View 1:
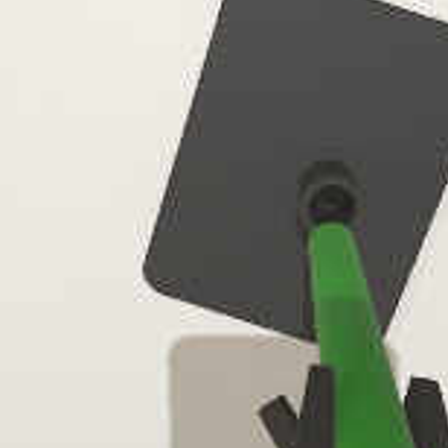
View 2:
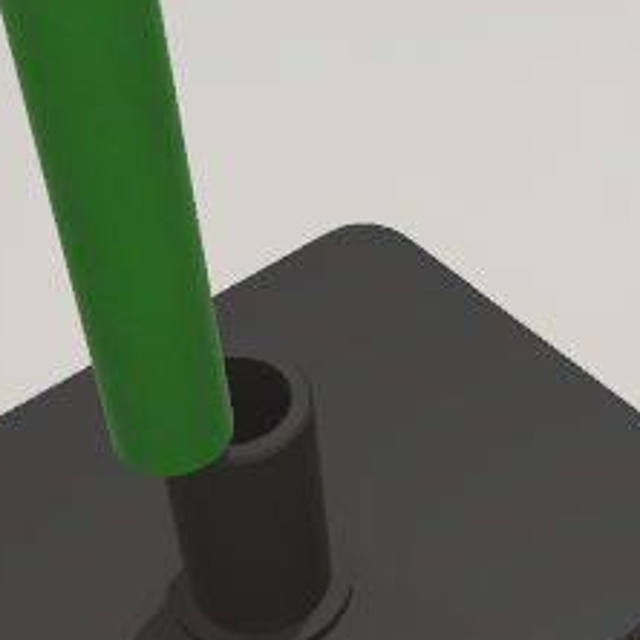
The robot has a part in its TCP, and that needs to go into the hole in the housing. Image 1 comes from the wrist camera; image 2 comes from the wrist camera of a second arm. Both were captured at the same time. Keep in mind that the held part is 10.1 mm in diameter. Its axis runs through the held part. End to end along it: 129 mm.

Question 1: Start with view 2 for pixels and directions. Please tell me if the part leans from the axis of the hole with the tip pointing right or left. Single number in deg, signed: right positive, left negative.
0.5
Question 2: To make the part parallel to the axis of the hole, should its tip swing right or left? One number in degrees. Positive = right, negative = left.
-0.5
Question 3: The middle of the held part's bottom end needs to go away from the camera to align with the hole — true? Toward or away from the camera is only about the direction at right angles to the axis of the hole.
yes
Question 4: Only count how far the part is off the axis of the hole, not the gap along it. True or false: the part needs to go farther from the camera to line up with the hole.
True
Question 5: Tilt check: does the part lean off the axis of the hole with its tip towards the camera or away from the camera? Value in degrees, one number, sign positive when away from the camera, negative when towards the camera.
-0.2
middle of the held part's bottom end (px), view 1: (331, 244)
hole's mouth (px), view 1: (332, 208)
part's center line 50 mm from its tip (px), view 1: (344, 315)
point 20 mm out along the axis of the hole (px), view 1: (337, 228)
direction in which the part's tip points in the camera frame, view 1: [0.10, -0.33, 0.94]
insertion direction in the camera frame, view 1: [0.10, -0.33, 0.94]
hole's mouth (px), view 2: (231, 400)
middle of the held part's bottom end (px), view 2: (172, 430)
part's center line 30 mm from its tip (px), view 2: (109, 136)
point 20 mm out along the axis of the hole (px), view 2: (203, 222)
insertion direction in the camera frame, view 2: [0.07, 0.70, 0.72]
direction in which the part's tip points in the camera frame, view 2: [0.08, 0.70, 0.71]
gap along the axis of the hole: 3.1 mm
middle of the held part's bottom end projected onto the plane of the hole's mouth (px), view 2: (178, 455)
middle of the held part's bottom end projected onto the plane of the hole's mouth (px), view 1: (330, 241)
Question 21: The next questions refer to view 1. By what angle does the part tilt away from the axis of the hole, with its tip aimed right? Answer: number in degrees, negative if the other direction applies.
0.5
